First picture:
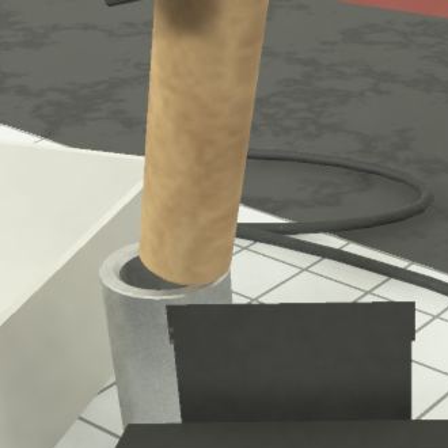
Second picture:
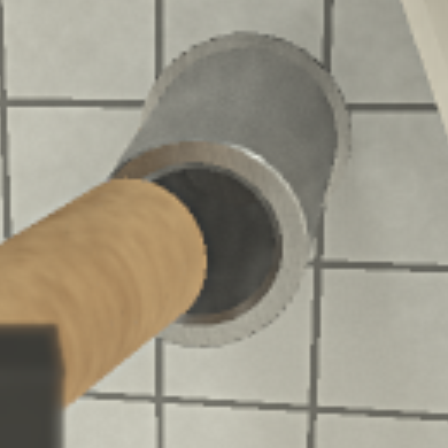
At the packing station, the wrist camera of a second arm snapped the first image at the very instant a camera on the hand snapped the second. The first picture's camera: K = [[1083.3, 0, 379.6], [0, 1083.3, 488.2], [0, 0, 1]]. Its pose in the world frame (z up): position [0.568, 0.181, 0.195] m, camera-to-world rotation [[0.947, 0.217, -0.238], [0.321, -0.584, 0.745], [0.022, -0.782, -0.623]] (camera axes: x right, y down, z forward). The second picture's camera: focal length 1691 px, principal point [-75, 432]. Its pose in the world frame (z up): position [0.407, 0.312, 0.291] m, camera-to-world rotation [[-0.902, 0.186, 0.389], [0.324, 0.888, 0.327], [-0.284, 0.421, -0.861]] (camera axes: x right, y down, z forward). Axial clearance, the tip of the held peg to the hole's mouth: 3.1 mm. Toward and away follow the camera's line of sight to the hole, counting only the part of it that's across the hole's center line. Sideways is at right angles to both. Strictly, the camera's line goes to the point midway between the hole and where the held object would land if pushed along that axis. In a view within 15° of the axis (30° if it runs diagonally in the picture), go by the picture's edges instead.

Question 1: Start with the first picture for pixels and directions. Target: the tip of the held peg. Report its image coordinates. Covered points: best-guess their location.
[184, 262]

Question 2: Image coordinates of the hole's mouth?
[164, 266]

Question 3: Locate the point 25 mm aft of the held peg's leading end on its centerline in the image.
[195, 161]

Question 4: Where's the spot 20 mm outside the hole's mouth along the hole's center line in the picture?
[155, 179]

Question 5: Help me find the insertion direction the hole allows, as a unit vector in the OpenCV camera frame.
[-0.02, 0.78, 0.62]

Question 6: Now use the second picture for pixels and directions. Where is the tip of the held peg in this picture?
[140, 249]

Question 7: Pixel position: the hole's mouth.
[195, 246]

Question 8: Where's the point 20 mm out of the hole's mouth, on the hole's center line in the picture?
[170, 300]

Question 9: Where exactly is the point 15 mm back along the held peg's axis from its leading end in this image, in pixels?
[89, 285]

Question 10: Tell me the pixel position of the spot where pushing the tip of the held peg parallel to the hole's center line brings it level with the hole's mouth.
[144, 241]

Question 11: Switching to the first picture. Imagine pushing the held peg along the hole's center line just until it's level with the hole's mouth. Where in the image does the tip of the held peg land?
[186, 275]

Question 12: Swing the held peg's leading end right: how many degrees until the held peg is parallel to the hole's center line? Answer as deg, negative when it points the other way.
+9

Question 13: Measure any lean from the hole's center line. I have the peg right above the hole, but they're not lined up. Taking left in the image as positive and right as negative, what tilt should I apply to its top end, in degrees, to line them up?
9°

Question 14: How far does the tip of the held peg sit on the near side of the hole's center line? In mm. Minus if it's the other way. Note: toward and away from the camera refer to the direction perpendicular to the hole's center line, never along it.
+5

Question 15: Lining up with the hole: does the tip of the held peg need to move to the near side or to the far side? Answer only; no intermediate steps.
Far side

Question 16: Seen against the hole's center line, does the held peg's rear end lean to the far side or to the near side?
Near side

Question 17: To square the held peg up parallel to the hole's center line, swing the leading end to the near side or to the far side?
Near side

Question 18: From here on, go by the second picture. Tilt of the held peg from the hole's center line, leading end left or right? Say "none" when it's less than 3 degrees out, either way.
Right

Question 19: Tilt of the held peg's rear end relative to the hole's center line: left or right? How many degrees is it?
Left, 13 degrees
